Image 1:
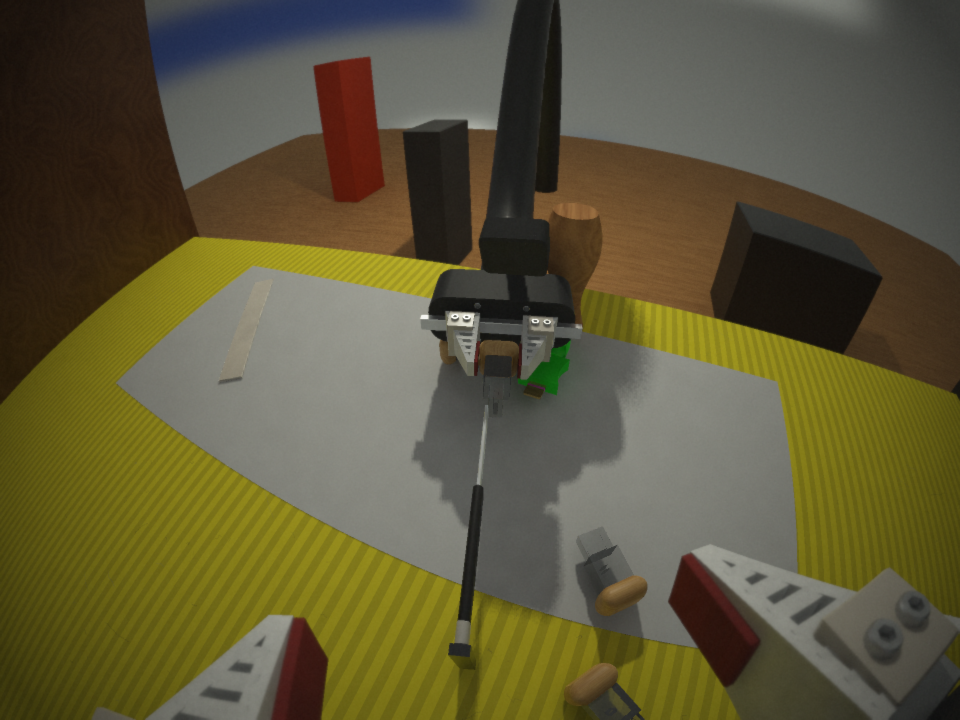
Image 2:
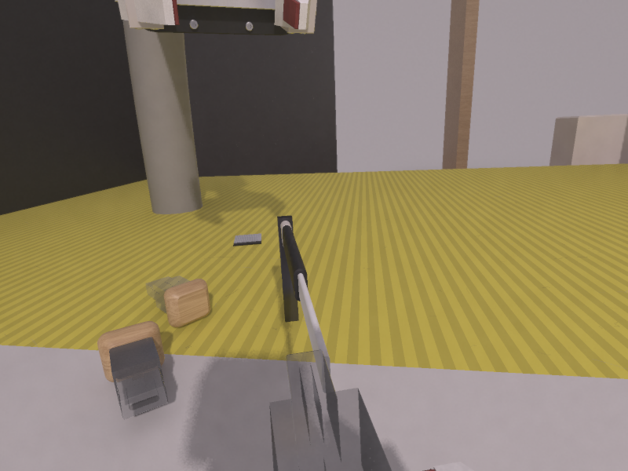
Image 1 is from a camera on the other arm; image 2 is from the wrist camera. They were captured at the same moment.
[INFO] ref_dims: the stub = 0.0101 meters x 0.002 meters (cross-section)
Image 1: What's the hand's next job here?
Move the held part 5 mm left. Then guide it straight on.
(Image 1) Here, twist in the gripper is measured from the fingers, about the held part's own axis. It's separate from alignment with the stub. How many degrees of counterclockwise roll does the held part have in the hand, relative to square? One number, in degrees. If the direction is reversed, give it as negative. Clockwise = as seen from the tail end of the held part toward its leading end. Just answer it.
0
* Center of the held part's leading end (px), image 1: (495, 408)
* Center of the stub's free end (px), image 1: (486, 410)
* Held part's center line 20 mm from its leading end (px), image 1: (497, 383)
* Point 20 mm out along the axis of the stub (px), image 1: (489, 385)
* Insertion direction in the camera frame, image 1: [-0.09, 0.67, -0.74]
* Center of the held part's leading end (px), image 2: (306, 382)
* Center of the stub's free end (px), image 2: (326, 374)
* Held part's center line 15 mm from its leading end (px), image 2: (317, 433)
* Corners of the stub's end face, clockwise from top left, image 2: (321, 357), (329, 356), (331, 392), (323, 393)
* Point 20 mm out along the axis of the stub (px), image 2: (345, 442)
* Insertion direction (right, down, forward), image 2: [-0.14, -0.28, 0.95]
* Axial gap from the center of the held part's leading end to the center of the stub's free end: 2 mm
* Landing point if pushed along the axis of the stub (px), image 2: (305, 377)
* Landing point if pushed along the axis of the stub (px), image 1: (495, 411)
